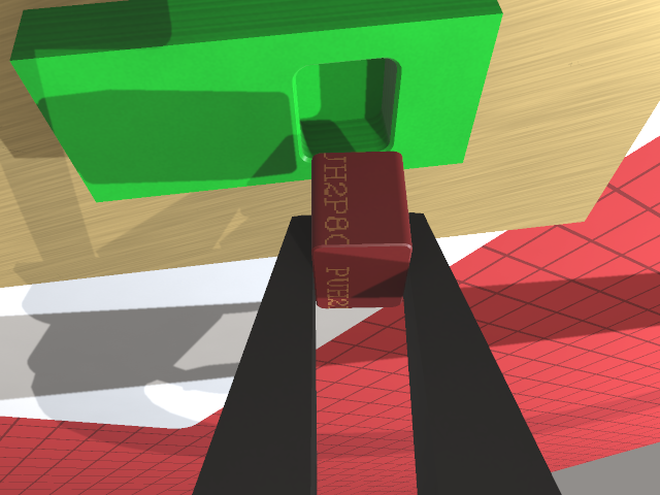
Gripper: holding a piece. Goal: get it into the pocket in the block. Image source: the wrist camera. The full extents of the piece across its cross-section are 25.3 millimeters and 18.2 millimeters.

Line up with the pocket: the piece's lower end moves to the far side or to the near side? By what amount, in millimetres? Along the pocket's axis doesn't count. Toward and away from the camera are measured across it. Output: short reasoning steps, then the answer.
Leading end at x=355, y=190, pocket at x=346, y=115
Gap along the axis ≈ 14.9 mm
Pushed straight in, it lands at x=346, y=139
Its miss has a component of 23.4 px to the far side
Scale that way ≈ 3.13 px/mm
Offset = 23.4 / 3.13 = 7.5 mm
=> Near side, 7.5 mm
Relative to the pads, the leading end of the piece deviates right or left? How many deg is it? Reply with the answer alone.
0°
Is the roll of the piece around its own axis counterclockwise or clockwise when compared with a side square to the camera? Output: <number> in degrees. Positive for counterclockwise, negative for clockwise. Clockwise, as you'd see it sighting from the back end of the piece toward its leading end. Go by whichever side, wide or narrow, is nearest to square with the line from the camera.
-3
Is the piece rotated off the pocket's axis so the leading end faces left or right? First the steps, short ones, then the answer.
Leading end at x=355, y=190
20 mm back along its center line: x=359, y=270
If it were straight, that would be at x=370, y=269
The difference has a component of 10.7 px left
At about 5.07 px/mm, that's 10.7 / 5.07 = 2.1 mm
Its back end leans asin(2.1 / 20) = 6° that way, so its leading end points right
=> Right
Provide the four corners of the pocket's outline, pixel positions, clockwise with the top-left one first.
x=294, y=69, x=399, y=59, x=389, y=153, x=303, y=162
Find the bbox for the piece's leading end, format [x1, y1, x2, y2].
[311, 149, 403, 224]
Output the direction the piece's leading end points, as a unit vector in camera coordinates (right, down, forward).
[-0.01, -0.85, 0.53]
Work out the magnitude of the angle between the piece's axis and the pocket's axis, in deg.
6°
